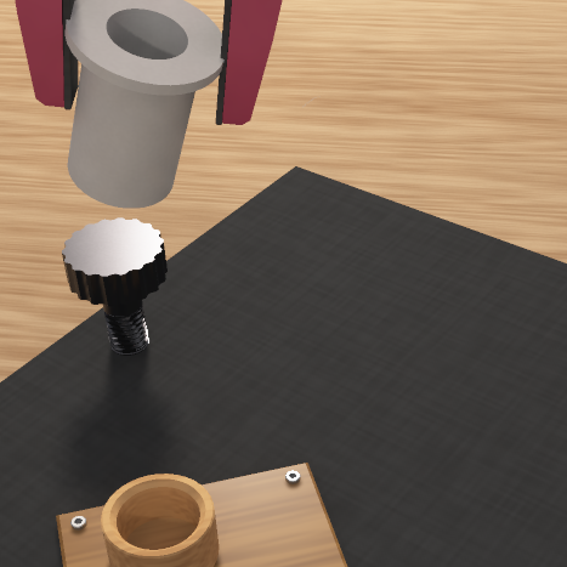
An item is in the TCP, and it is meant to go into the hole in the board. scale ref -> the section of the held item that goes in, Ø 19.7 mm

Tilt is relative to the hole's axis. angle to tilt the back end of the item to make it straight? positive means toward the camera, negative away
-11.8°
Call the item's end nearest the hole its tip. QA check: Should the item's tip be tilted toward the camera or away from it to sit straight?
The tip should be tilted 11.8° toward the camera.
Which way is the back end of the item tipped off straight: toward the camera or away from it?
The back end is tipped toward the camera.
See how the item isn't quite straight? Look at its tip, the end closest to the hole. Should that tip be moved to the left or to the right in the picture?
Right
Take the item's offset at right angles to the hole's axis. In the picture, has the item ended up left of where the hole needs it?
No
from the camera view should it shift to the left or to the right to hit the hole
to the left
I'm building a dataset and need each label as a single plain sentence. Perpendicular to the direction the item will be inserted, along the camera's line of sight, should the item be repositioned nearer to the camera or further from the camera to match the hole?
It should be repositioned nearer to the camera.
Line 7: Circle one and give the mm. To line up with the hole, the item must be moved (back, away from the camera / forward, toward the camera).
Forward, toward the camera, 1.0 mm
